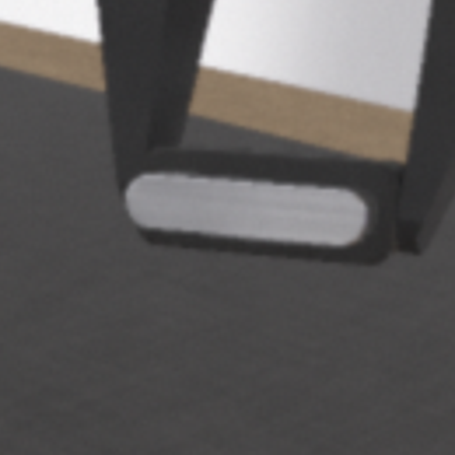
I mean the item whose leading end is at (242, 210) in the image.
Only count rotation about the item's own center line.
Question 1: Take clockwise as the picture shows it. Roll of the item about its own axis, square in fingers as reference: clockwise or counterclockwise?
counterclockwise
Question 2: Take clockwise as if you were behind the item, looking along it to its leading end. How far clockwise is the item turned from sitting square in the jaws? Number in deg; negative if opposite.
+2
